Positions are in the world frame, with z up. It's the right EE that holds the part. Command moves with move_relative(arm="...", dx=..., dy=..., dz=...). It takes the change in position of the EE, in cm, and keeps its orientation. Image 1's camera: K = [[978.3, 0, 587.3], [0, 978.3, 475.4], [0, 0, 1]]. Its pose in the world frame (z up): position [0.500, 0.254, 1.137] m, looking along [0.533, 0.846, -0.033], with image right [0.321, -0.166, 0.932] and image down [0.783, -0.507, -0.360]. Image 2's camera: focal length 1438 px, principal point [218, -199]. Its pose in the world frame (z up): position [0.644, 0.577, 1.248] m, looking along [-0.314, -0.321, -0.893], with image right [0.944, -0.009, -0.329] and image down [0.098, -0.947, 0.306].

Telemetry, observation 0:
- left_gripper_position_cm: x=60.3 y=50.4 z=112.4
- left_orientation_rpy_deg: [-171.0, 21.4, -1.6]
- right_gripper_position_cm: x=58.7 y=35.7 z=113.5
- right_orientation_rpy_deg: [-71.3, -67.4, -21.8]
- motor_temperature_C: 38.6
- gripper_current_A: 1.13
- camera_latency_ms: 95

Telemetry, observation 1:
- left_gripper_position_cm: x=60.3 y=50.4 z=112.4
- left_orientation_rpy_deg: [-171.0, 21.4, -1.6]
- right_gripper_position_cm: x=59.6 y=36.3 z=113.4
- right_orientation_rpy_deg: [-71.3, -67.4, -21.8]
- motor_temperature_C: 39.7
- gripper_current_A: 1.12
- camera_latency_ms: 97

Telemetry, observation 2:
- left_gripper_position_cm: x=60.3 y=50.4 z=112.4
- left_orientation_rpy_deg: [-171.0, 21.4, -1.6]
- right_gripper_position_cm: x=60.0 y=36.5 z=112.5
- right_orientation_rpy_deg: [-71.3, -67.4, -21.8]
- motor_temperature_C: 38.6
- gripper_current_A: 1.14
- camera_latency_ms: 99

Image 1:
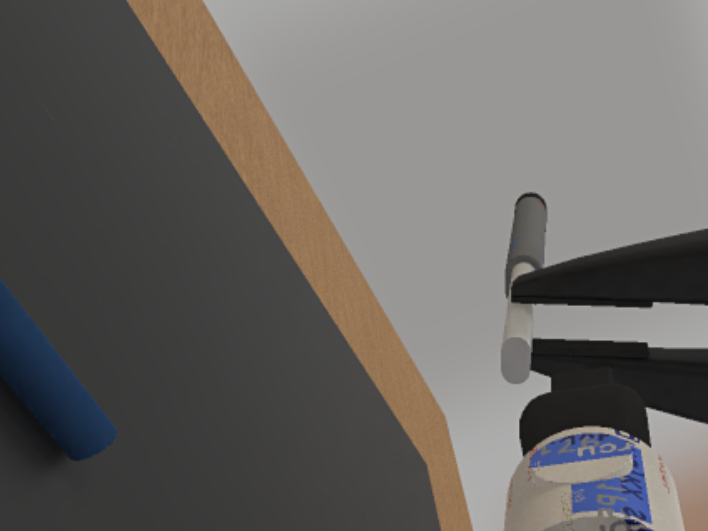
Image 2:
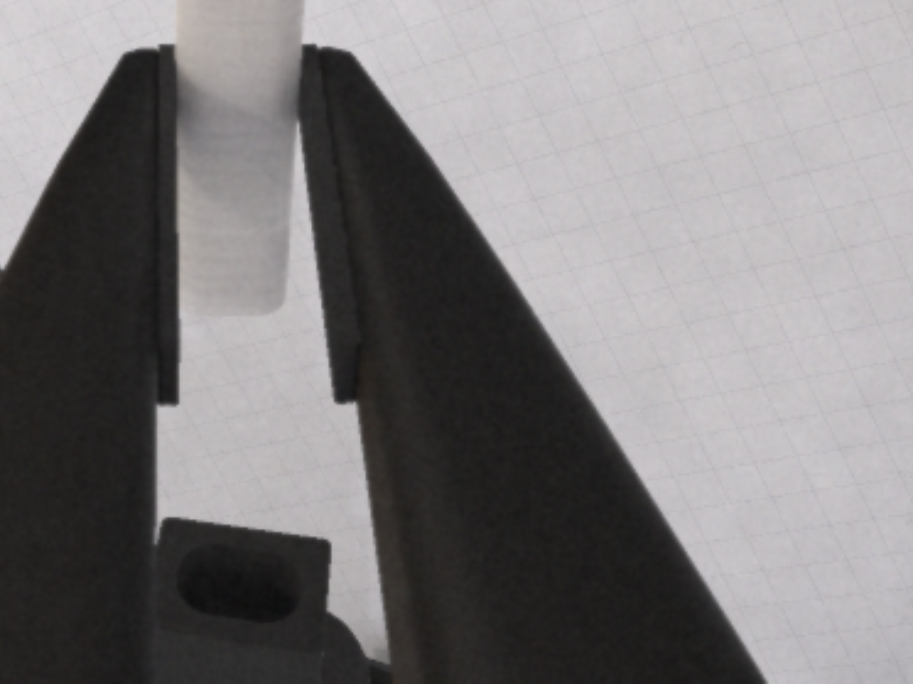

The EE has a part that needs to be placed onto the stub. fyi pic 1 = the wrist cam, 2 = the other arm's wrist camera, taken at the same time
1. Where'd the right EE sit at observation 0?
x=58.7 y=35.7 z=113.5
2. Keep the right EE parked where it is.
move_relative(arm="right", dx=0.0, dy=0.0, dz=0.0)
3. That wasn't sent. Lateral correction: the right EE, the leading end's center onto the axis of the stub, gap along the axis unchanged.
move_relative(arm="right", dx=-0.7, dy=0.2, dz=-1.5)
